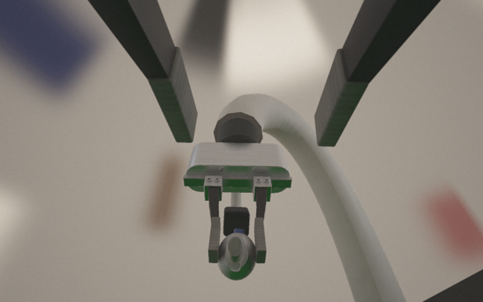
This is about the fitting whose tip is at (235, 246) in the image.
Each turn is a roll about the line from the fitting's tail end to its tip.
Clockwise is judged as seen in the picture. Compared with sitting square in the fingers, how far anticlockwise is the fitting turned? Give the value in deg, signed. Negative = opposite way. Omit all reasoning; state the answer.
-4
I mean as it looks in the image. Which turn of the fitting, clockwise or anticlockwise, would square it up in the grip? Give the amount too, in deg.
Anticlockwise, 4°
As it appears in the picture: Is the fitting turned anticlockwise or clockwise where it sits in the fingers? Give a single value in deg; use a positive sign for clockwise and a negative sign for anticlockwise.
+4
